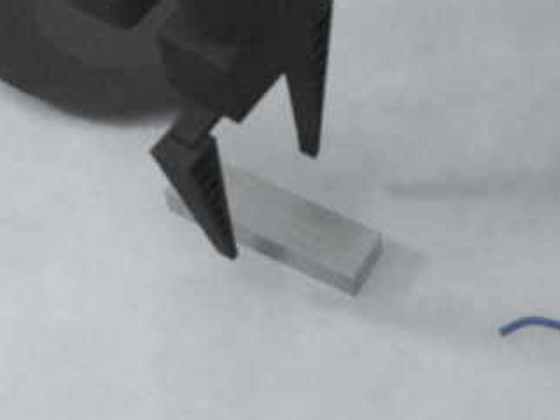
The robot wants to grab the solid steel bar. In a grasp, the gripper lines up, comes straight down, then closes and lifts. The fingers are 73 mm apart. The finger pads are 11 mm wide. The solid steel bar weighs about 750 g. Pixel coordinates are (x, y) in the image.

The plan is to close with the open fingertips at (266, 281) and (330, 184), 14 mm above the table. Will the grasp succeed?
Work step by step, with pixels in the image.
Way in: clear.
The fingers overlap it by 9 mm from their tips.
Width at the pads: 32 mm
Once gripped, the pads press on it head-on.
Weight: about 750 g
Center of mass: (273, 221), 18 mm horizontally from the middle of where it's gripped
The pads can hold that.
Answer: Yes.
